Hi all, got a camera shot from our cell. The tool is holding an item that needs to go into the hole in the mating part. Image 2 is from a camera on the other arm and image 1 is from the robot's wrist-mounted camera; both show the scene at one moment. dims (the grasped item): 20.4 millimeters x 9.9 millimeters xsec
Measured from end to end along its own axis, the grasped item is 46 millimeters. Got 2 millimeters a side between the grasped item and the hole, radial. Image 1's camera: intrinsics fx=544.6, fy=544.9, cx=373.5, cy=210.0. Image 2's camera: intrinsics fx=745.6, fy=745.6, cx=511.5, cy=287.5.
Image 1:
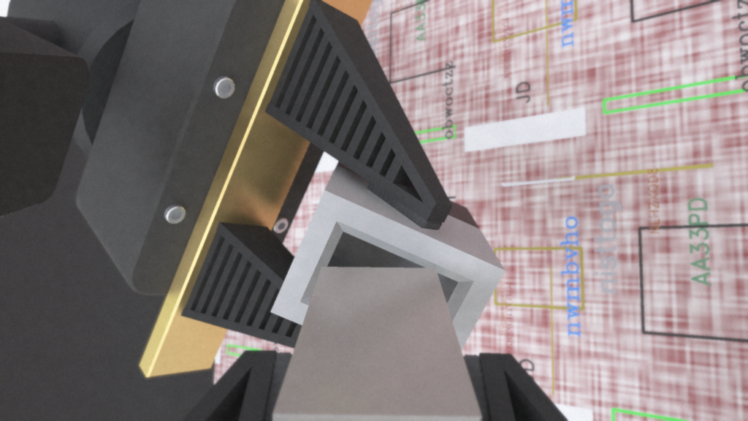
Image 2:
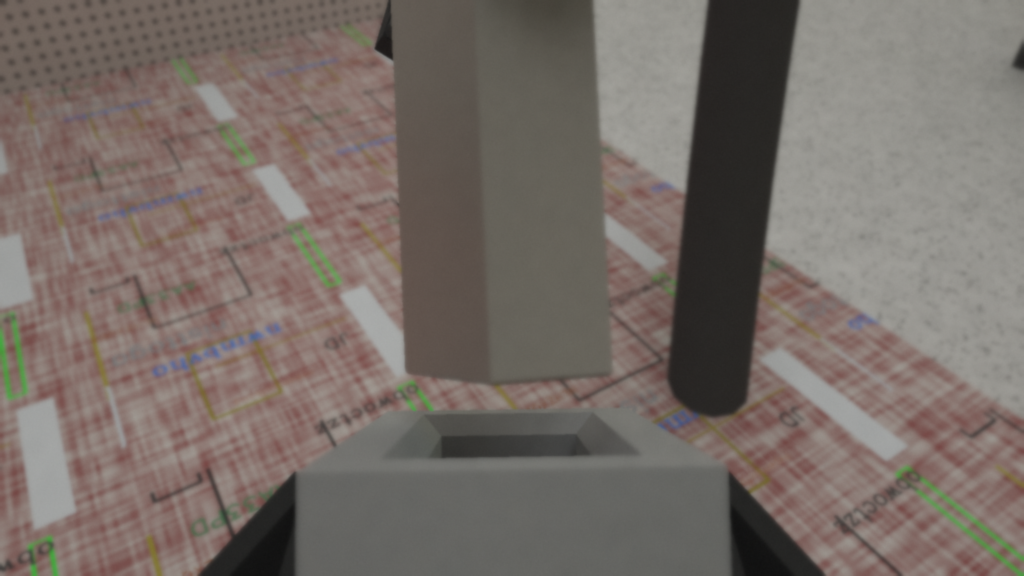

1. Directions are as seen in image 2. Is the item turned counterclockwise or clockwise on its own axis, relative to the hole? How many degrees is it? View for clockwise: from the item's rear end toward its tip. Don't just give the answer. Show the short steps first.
Across its tip, its midline runs from (441, 379) to (549, 371)
Matched to the hole, that would run from (438, 378) to (555, 372)
So it's rolled about 24° counterclockwise
Answer: counterclockwise, 24°
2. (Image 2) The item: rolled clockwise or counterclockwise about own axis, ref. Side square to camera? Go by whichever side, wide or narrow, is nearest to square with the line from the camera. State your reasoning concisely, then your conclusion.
Across its tip, its midline runs from (441, 379) to (549, 371)
Square to the camera, that would run from (438, 378) to (555, 372)
So it's rolled about 24° counterclockwise
Answer: counterclockwise
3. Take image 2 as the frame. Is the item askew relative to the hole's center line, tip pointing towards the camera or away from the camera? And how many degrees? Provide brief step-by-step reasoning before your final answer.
Tip at (497, 375)
30 mm back along its center line: (481, 24)
If it were straight, that would be at (493, 25)
The difference has a component of 1.5 px towards the camera
At about 4.81 px/mm, that's 1.5 / 4.81 = 0.3 mm
Its rear end leans asin(0.3 / 30) = 1° that way, so its tip points away from the camera
Answer: away, 1°
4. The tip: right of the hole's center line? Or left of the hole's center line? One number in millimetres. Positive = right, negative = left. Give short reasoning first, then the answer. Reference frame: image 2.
Tip at (497, 375), hole at (509, 430)
Gap along the axis ≈ 4.9 mm
Pushed straight in, it lands at (497, 434)
Its miss has a component of 11.9 px left
Scale that way ≈ 11.79 px/mm
Offset = 11.9 / 11.79 = 1.0 mm
Answer: -1.0
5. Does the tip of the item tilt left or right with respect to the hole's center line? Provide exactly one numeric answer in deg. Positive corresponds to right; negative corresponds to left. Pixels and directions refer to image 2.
+2
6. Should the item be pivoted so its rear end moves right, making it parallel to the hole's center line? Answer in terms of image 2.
yes
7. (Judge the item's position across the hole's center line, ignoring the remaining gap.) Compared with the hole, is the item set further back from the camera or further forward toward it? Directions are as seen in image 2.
Further forward
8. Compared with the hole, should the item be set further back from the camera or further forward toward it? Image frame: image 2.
Further back
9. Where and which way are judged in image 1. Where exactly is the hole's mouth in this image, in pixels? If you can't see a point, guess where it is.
(386, 291)
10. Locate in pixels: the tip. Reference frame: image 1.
(378, 292)
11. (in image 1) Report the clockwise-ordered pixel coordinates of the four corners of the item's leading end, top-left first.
(321, 266), (435, 267), (433, 319), (322, 317)
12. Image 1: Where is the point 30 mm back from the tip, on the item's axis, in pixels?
(377, 378)
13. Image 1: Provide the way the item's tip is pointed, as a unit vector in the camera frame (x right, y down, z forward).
[0.01, -0.22, 0.98]
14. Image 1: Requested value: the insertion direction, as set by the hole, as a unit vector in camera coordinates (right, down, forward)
[0.02, -0.25, 0.97]
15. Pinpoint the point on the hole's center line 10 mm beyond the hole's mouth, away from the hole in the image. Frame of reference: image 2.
(508, 314)
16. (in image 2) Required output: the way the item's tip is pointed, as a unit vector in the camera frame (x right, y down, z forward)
[0.05, 1.00, -0.05]
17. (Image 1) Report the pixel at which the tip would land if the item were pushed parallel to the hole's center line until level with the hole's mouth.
(378, 282)
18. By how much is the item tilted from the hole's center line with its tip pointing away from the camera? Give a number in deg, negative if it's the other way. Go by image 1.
+2
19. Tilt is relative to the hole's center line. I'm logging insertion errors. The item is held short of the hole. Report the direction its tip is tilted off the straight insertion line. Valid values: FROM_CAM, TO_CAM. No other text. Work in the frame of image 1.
FROM_CAM
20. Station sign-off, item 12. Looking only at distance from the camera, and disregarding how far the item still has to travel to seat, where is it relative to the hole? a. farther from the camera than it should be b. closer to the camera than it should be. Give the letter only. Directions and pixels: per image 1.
b
